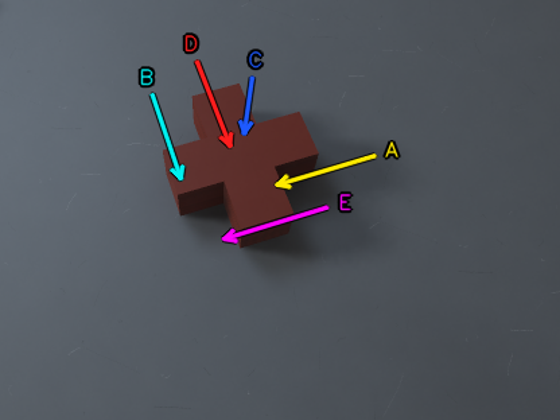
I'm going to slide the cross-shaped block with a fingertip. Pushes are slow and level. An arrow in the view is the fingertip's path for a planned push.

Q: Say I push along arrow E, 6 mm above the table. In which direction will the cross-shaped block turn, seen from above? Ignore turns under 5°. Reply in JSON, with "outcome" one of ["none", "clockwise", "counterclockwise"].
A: {"outcome": "clockwise"}
